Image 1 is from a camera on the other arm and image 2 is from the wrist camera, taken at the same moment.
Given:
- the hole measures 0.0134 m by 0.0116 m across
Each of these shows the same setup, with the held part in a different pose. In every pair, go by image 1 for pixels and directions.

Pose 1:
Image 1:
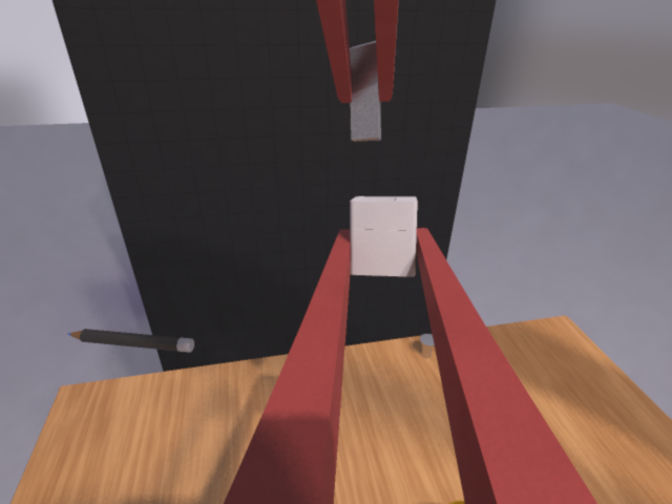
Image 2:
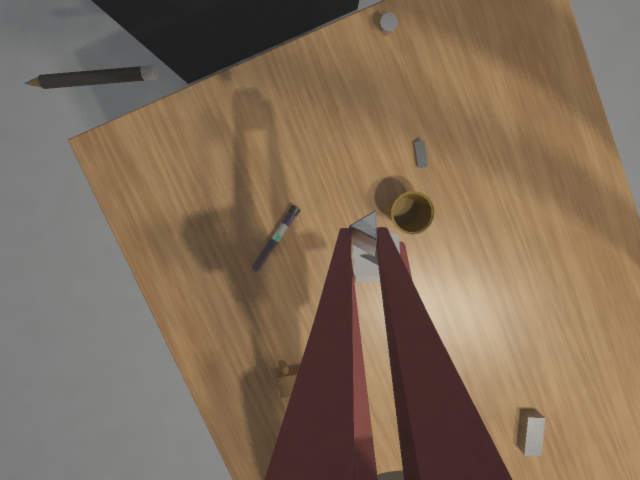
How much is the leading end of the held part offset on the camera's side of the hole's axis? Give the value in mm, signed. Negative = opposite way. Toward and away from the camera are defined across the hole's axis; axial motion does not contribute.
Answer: -1
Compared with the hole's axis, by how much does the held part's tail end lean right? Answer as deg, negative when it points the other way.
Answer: -1
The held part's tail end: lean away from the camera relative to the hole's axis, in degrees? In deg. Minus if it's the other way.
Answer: 0
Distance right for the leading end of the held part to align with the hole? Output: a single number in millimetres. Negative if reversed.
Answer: 5
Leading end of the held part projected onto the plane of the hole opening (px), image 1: x=369, y=198
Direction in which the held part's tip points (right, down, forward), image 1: [0.03, 0.98, 0.21]

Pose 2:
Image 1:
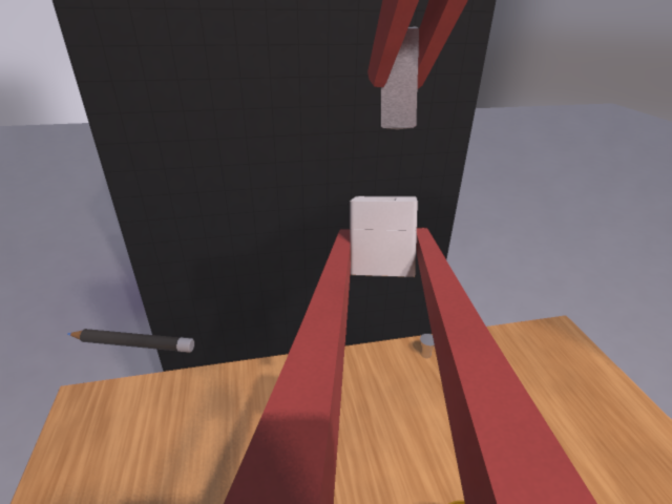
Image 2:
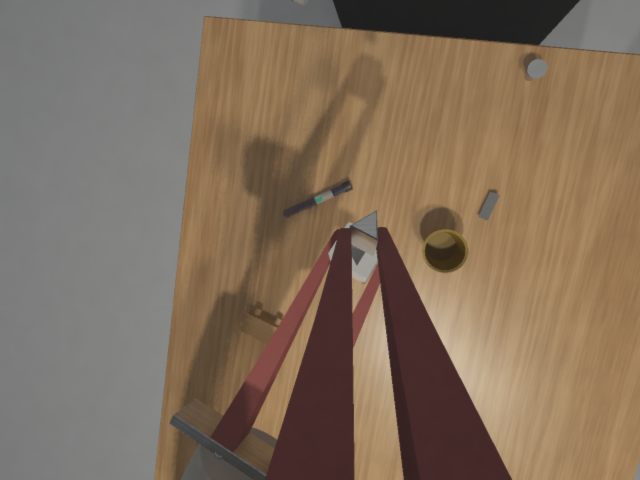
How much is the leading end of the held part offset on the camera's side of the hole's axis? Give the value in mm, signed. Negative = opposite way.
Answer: 0
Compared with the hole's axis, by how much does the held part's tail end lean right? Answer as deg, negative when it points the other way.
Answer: 0
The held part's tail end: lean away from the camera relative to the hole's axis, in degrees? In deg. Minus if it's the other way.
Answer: 0
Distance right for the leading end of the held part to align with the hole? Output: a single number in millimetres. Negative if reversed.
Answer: -4
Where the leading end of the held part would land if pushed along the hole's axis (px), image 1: x=396, y=199
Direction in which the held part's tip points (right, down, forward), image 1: [0.01, 0.98, 0.21]
